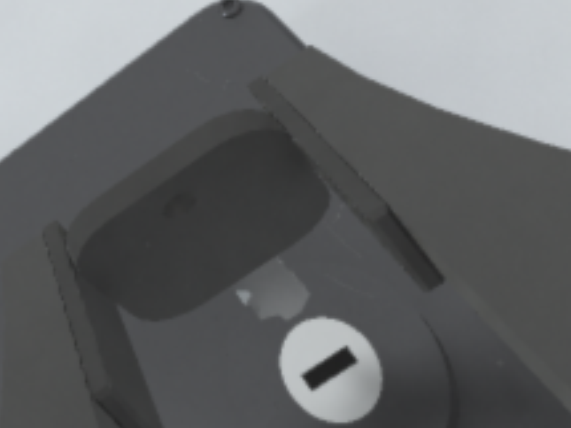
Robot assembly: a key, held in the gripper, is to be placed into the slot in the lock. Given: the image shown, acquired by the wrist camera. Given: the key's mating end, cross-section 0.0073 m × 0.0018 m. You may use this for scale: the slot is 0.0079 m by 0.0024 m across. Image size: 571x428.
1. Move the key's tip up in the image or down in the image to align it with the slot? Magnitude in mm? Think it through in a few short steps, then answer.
Leading end at (289, 309), slot at (329, 368)
Gap along the axis ≈ 15.8 mm
Pushed straight in, it lands at (327, 344)
Its miss has a component of 24.5 px up in the image
Scale that way ≈ 8.09 px/mm
Offset = 24.5 / 8.09 = 3.0 mm
Final answer: down, 3.0 mm
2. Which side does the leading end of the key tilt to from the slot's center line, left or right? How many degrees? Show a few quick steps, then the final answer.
Leading end at (289, 309)
30 mm back along its center line: (206, 227)
If it were straight, that would be at (197, 229)
The difference has a component of 8.4 px right
At about 8.62 px/mm, that's 8.4 / 8.62 = 1.0 mm
Its tail end leans asin(1.0 / 30) = 2° that way, so its leading end points left
Final answer: left, 2 degrees
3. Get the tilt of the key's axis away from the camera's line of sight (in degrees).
22 degrees
